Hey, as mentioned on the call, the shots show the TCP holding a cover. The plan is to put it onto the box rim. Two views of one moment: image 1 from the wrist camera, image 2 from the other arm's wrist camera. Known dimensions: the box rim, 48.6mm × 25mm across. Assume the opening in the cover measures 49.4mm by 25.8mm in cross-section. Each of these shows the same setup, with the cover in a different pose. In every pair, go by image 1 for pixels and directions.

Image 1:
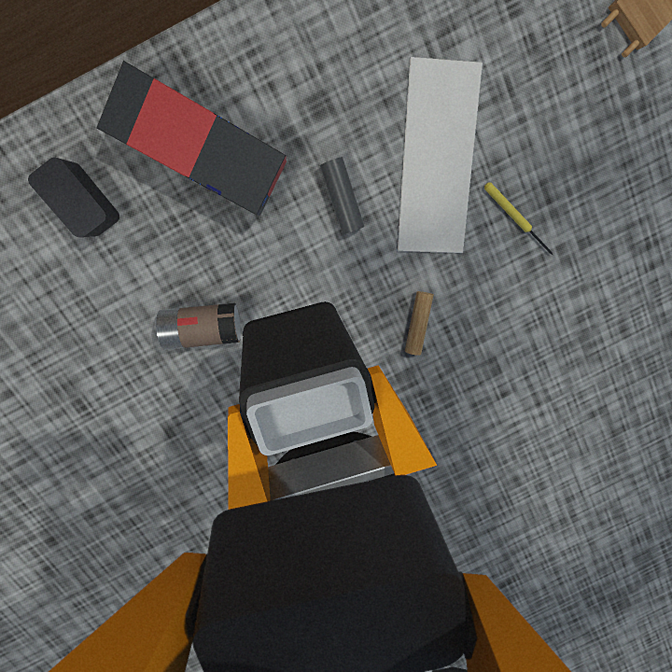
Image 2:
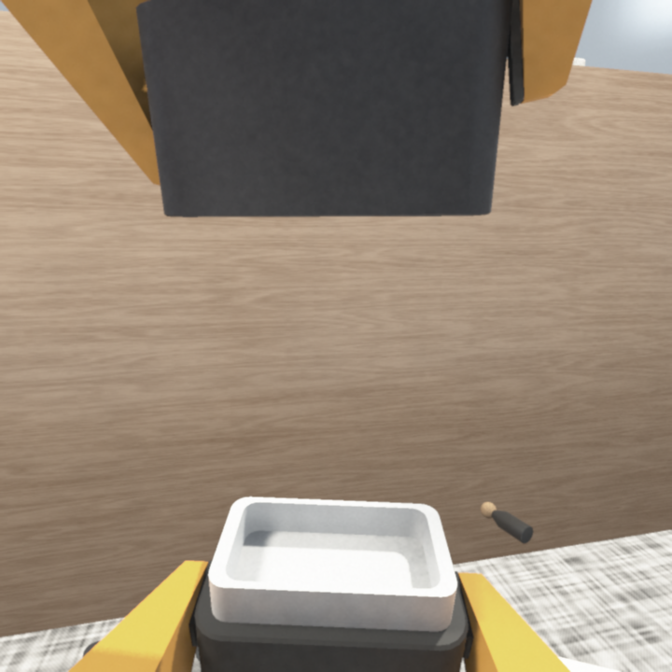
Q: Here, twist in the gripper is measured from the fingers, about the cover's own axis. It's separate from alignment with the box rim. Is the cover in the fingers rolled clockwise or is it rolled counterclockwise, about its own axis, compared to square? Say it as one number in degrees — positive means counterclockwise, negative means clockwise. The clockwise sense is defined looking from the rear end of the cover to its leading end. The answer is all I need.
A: +10.7
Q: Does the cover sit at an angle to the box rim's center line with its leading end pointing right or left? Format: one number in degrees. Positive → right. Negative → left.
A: +2.4
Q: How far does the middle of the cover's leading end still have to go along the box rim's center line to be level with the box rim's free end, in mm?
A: 67.8 mm

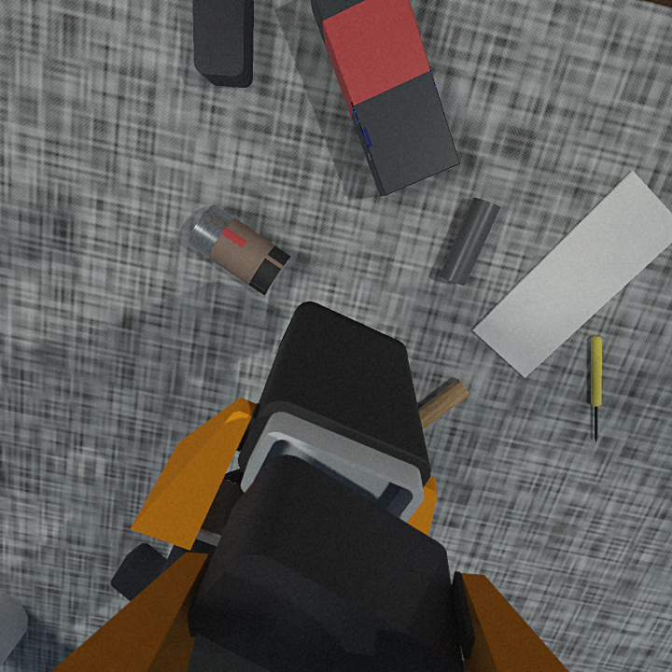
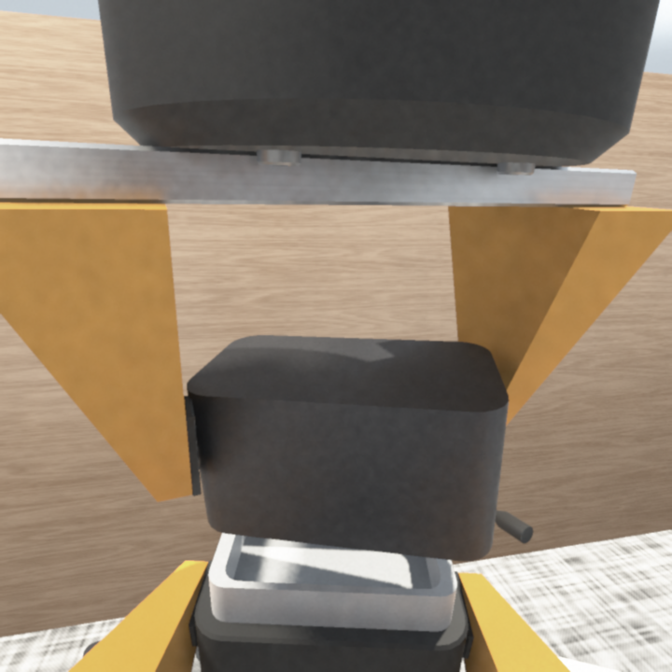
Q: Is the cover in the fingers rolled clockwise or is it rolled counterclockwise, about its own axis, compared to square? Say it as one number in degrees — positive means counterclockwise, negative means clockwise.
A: -31.6
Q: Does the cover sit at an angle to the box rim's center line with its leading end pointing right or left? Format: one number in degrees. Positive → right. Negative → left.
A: +3.1
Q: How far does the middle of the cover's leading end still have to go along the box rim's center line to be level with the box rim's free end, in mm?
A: 13.0 mm

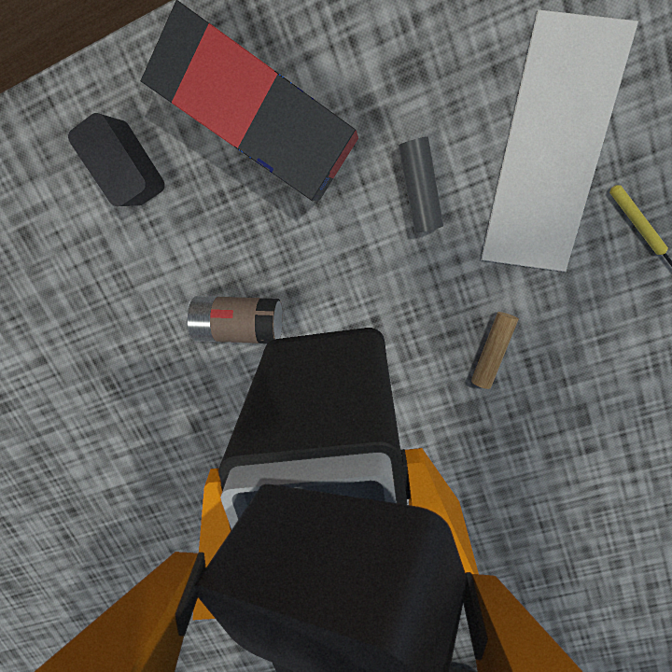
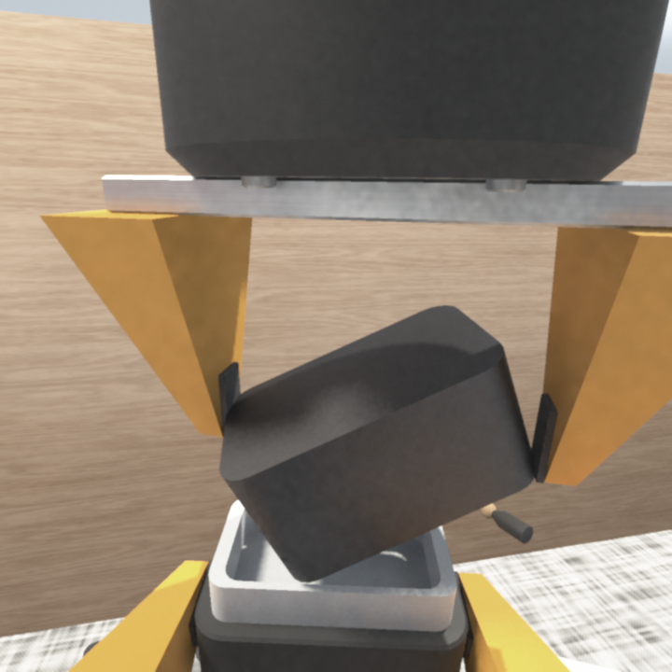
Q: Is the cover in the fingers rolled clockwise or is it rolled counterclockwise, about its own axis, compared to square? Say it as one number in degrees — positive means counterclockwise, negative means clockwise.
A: +23.2
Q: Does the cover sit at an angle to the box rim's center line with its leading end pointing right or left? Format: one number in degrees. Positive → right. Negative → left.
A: +22.0
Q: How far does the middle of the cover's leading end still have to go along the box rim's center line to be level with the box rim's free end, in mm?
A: 11.6 mm

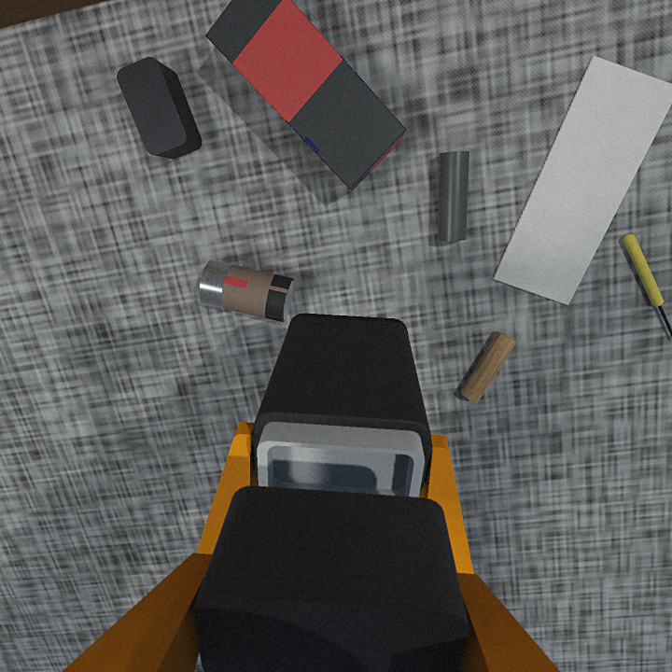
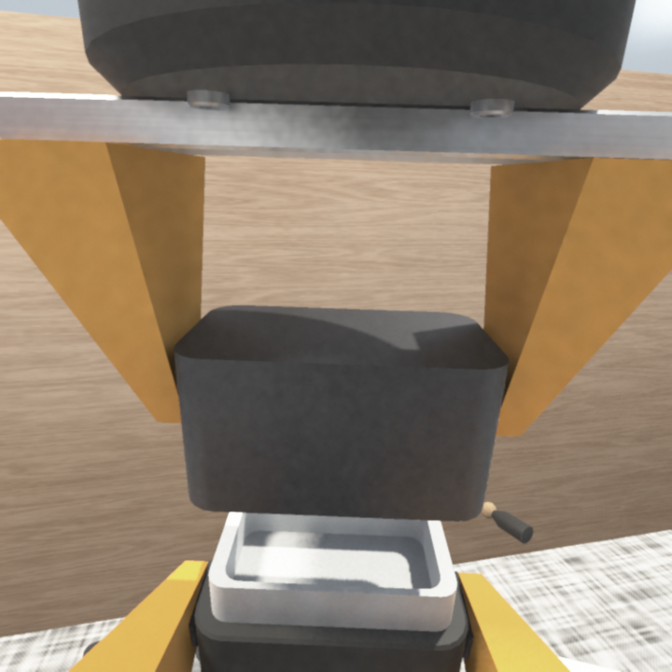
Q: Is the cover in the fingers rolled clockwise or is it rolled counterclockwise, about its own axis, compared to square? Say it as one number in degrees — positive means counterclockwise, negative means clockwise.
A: 0.0
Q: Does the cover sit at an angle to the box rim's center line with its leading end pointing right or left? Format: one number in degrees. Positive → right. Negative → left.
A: 0.0
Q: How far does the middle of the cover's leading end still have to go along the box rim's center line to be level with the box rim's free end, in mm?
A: 19.4 mm
